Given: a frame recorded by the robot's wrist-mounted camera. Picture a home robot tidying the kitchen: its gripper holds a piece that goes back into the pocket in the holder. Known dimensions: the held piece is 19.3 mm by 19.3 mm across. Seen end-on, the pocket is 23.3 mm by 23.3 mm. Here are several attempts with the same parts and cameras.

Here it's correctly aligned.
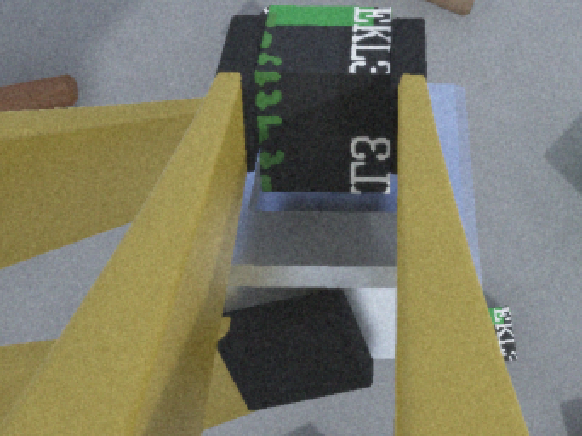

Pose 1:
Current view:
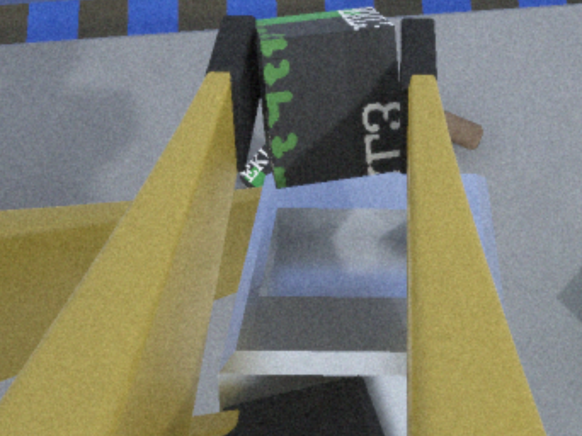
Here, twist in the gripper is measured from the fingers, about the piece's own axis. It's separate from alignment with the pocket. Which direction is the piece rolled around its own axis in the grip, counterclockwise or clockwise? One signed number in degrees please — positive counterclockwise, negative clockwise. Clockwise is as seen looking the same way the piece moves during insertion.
11.2
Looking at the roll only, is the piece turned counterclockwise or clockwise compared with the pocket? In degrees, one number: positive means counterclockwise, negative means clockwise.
11.8
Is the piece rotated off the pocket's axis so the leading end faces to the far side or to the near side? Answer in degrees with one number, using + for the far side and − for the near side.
-11.7
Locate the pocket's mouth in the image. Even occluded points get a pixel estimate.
[346, 249]
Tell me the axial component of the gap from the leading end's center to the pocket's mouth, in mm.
10 mm

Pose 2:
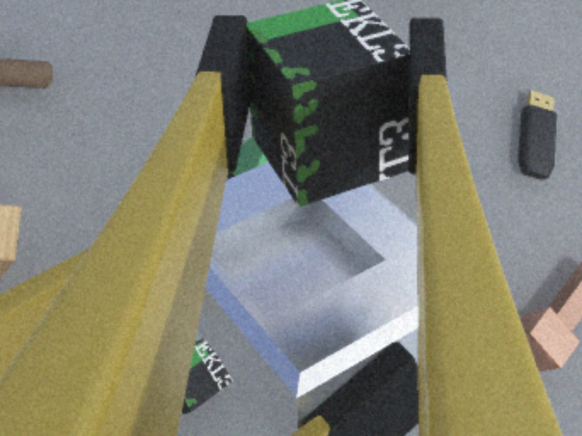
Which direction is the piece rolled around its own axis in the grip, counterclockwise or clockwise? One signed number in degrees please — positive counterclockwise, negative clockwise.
27.8
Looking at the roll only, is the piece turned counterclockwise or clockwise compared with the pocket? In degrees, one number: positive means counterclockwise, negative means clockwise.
-10.0
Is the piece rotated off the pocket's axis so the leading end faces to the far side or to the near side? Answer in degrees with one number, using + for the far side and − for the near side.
0.3
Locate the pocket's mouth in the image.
[291, 250]
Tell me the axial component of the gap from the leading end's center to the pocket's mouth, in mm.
23 mm

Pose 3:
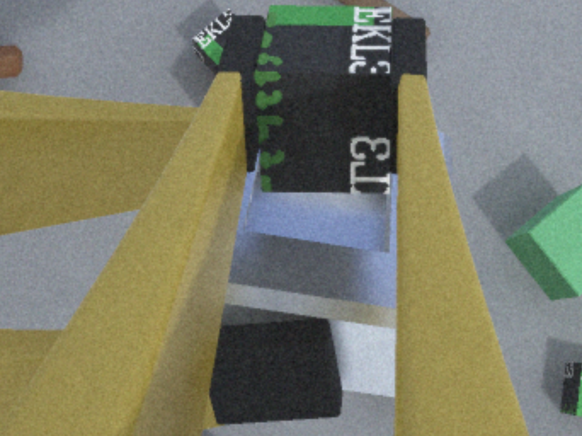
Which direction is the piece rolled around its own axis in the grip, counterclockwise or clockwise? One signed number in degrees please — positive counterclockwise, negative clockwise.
0.0
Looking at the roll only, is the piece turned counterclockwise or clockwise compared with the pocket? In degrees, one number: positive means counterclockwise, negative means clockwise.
0.8
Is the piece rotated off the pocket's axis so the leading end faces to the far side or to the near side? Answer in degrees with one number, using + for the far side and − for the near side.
1.3
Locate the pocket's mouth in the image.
[322, 194]
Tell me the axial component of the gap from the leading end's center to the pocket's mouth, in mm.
10 mm

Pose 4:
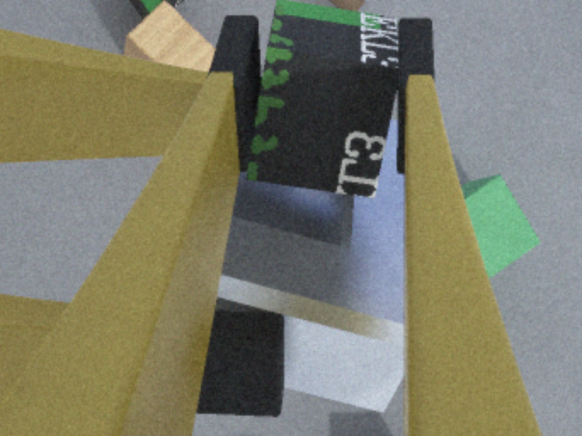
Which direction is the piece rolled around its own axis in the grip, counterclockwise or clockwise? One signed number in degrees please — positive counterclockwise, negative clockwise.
2.3
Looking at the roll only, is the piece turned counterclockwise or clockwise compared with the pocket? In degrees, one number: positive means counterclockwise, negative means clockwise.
0.0
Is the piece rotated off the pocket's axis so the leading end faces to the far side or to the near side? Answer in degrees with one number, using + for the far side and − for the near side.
-8.2
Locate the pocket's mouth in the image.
[284, 176]
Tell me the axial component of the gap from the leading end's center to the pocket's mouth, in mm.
3 mm

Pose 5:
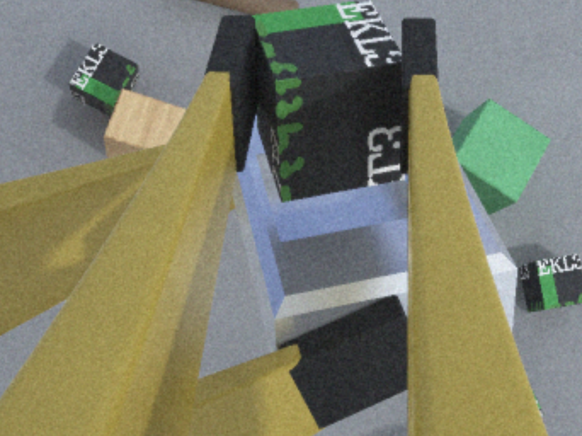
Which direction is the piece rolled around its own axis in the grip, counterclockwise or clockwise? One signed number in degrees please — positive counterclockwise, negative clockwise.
17.5
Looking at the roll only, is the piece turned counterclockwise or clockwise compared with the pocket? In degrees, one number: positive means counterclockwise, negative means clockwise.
0.8
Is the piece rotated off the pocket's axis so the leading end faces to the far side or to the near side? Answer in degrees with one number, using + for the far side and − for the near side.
0.0
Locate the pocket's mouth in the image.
[335, 183]
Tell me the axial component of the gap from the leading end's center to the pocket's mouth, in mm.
11 mm

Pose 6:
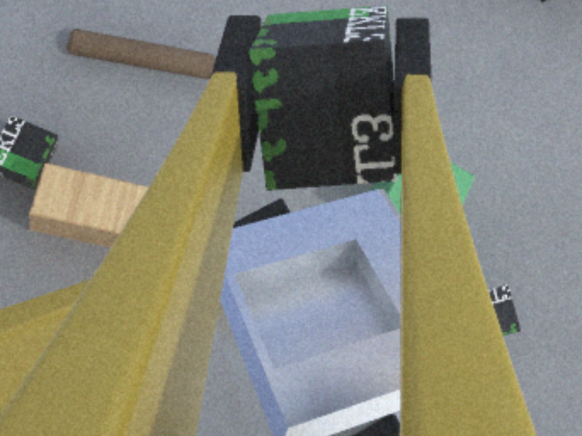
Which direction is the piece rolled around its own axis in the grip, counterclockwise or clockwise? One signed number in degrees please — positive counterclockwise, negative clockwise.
-0.7
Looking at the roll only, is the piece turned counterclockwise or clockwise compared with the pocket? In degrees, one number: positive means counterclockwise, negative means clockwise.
-23.9
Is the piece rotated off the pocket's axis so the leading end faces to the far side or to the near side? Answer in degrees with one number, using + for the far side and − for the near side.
-15.3
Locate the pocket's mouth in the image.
[318, 299]
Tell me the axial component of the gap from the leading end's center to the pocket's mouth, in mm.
33 mm
